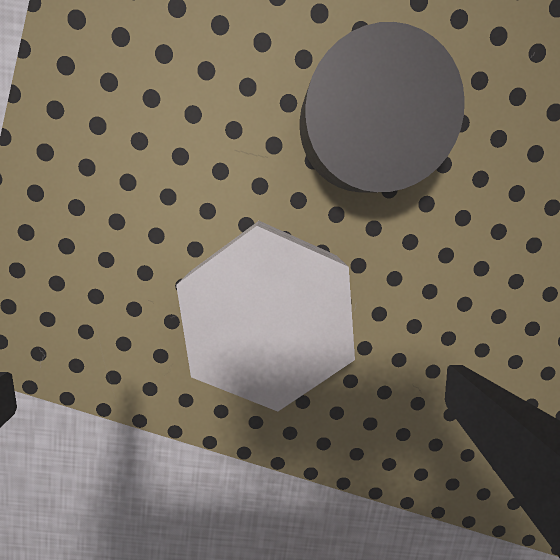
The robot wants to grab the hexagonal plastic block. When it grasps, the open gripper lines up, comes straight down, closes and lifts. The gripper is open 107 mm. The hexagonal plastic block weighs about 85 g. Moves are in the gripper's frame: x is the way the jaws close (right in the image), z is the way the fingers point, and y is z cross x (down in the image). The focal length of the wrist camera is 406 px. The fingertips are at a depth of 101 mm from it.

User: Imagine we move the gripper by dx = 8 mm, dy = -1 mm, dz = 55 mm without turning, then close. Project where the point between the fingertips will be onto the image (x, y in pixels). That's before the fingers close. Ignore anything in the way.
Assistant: (267, 316)

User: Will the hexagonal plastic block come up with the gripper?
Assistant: Yes
